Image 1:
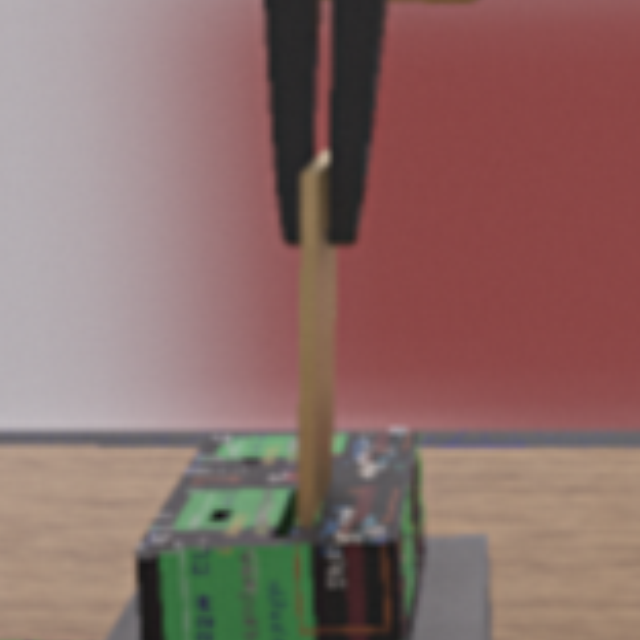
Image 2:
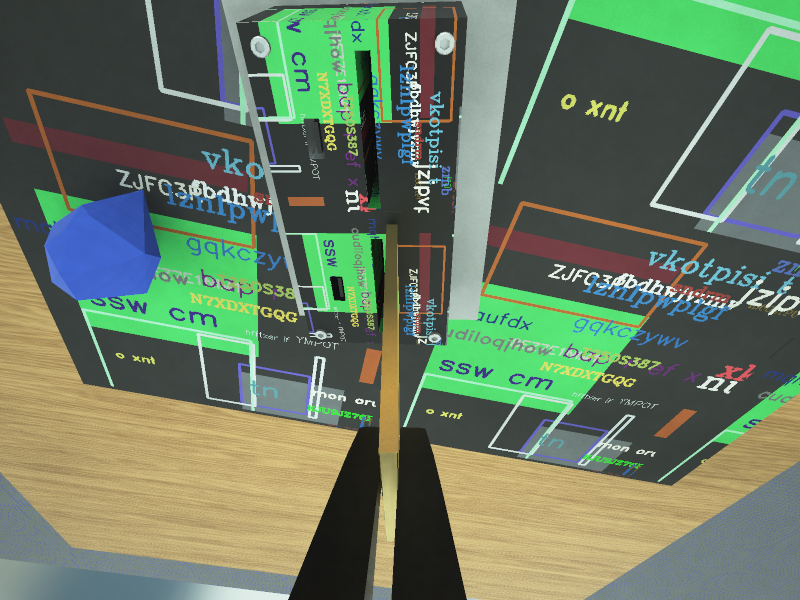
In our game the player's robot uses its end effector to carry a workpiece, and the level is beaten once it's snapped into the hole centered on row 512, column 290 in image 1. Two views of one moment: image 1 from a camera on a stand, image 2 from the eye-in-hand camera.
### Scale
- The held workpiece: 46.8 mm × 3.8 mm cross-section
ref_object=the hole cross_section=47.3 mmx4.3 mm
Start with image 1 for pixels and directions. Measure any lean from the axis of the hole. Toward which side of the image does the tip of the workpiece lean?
Left

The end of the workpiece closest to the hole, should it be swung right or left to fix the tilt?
It should be swung right.
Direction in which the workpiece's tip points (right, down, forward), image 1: [-0.03, 0.99, 0.15]

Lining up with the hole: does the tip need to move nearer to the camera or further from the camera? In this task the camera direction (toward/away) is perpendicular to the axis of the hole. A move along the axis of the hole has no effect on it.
Nearer

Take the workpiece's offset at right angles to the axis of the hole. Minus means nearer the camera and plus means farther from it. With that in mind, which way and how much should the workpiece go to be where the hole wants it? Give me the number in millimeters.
-6.3 mm
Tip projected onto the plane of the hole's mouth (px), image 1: (315, 504)
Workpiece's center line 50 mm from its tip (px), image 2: (392, 384)

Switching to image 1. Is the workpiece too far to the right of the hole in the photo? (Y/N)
Y
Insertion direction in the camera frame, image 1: [0.04, 0.99, 0.13]
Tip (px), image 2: (393, 277)

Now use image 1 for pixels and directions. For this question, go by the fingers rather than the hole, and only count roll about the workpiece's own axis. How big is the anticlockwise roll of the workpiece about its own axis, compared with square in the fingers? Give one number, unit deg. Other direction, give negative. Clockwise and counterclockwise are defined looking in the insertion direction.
0
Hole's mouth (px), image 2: (380, 289)
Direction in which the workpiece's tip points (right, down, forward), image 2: [-0.01, -0.66, 0.75]
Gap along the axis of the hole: 0.6 mm

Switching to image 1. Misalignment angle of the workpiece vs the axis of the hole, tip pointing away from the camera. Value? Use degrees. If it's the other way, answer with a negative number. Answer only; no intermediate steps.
1

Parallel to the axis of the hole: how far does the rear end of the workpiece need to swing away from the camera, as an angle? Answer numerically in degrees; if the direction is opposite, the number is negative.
1
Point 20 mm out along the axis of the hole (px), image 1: (286, 431)
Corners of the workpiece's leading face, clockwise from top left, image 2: (386, 224), (397, 224), (398, 320), (389, 320)

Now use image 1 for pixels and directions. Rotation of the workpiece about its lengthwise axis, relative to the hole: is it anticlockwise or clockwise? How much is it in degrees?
Clockwise, 1°

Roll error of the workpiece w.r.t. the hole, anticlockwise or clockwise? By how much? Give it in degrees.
Clockwise, 1°
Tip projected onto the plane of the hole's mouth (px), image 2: (393, 276)
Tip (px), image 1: (315, 502)
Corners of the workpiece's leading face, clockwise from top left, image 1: (317, 478), (332, 479), (312, 527), (296, 527)
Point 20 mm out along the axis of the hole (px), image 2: (374, 325)
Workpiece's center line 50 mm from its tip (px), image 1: (318, 301)

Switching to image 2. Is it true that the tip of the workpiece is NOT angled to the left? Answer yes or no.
no

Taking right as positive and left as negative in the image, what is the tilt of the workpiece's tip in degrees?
-4°
